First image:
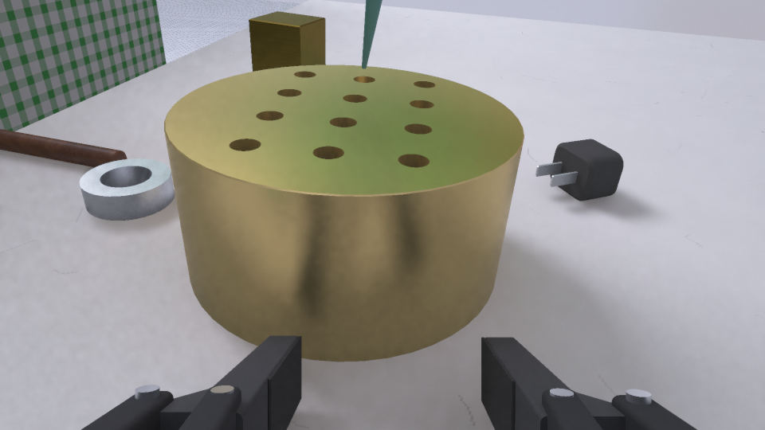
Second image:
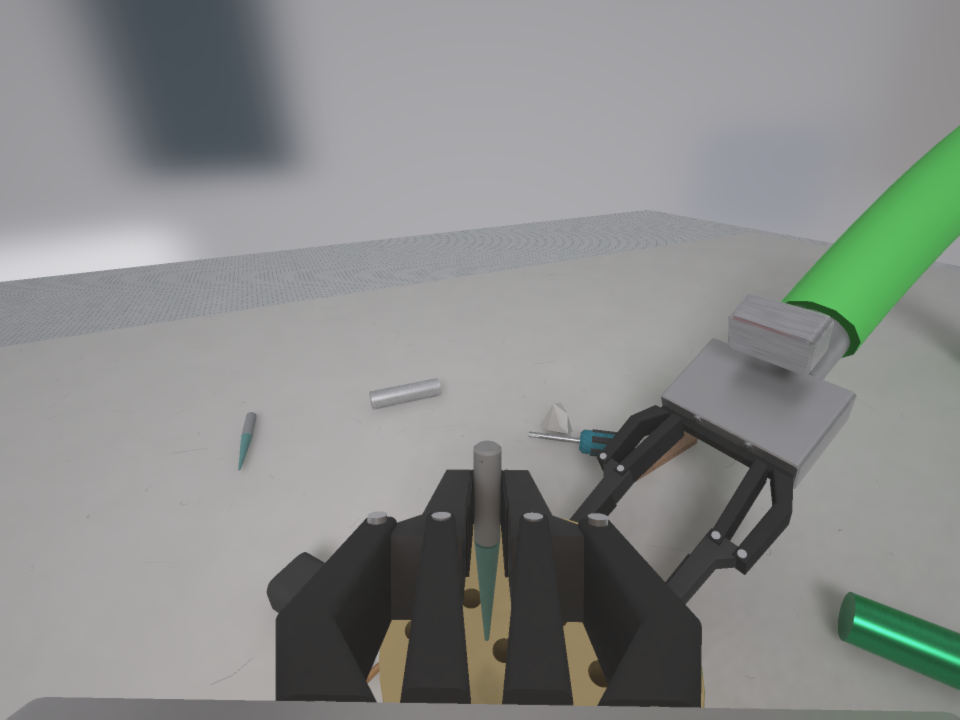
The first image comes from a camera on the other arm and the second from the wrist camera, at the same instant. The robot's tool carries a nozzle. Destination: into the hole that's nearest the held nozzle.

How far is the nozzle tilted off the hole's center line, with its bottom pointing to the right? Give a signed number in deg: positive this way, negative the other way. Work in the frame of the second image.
-0.8
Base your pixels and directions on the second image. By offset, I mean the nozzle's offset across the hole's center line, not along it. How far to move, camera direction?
1.9 mm away from the camera.
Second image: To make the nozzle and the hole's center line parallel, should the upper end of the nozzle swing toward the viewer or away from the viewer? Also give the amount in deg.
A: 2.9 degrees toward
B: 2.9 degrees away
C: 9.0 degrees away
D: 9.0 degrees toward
D
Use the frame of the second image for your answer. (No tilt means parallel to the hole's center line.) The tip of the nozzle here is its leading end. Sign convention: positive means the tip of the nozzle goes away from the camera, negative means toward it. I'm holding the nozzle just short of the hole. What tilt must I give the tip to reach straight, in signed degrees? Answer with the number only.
9.0
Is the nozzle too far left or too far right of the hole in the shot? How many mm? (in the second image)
Left, 7.3 mm
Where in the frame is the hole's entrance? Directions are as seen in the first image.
(355, 98)
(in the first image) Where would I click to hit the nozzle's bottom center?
(363, 67)
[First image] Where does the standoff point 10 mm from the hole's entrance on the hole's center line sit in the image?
(355, 74)
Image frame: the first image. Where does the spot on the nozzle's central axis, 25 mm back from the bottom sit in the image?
(373, 6)
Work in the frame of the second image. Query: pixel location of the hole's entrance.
(504, 650)
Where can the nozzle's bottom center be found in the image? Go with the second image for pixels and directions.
(486, 638)
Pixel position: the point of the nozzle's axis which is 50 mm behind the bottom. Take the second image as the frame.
(487, 537)
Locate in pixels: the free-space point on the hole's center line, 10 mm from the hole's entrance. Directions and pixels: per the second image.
(504, 636)
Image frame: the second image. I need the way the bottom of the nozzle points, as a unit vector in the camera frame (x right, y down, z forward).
[0.00, 0.95, 0.32]
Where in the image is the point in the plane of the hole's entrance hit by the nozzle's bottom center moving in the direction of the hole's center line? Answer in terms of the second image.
(487, 654)
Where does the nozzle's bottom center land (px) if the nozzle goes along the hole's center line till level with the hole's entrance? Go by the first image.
(363, 93)
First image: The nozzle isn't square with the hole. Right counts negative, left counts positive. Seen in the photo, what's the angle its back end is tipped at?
-6.3°
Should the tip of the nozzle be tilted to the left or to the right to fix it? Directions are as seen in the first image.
The tip should be tilted to the right.
